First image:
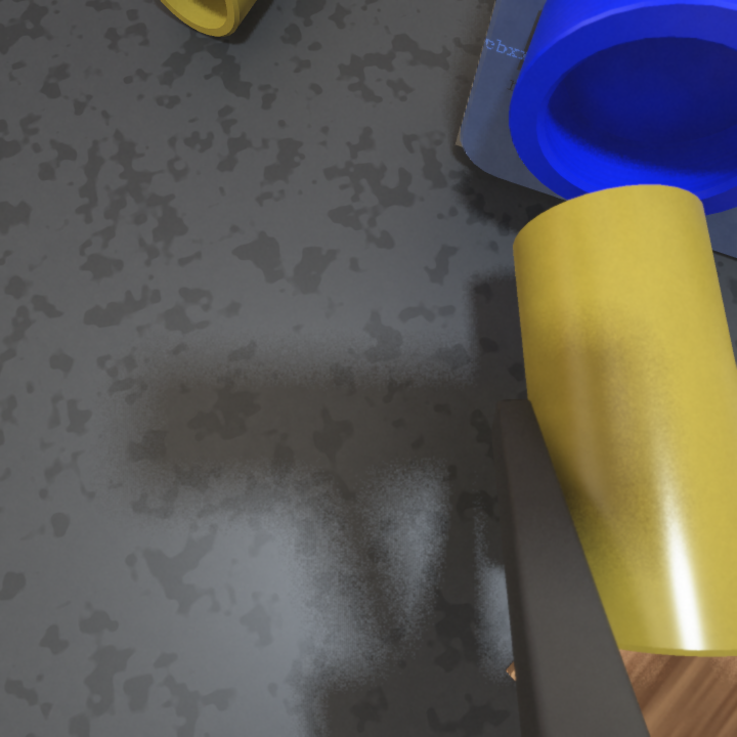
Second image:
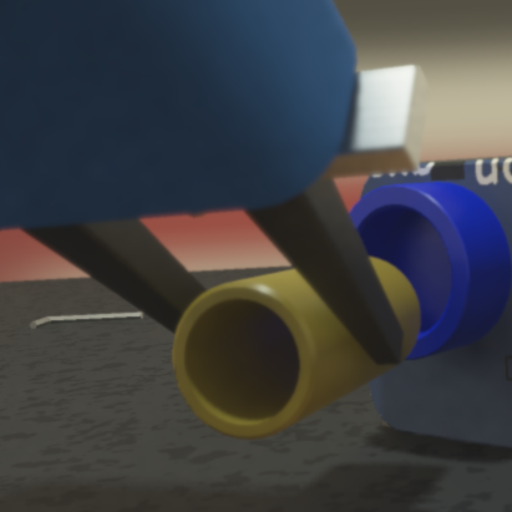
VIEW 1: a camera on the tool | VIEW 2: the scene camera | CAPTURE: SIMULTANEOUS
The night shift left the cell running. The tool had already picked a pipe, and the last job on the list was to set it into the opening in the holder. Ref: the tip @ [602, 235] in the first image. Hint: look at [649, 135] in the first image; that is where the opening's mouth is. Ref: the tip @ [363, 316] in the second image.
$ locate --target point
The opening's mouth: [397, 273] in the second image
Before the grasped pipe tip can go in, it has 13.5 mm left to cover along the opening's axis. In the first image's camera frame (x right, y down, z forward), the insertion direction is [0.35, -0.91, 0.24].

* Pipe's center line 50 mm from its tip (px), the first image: [649, 547]
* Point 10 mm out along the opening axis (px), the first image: [634, 188]
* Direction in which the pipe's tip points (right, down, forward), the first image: [-0.02, -0.97, 0.26]
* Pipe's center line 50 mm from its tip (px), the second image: [269, 351]
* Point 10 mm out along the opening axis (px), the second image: [371, 277]
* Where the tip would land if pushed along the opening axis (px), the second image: [399, 308]
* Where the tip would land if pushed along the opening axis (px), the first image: [621, 170]
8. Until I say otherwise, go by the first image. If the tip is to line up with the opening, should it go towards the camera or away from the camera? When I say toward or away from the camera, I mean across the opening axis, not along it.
Towards
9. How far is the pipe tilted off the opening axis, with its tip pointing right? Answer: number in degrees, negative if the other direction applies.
-21
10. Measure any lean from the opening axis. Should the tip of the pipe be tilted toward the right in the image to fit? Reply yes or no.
yes
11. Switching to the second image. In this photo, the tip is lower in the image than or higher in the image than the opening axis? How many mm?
Lower, 8.9 mm
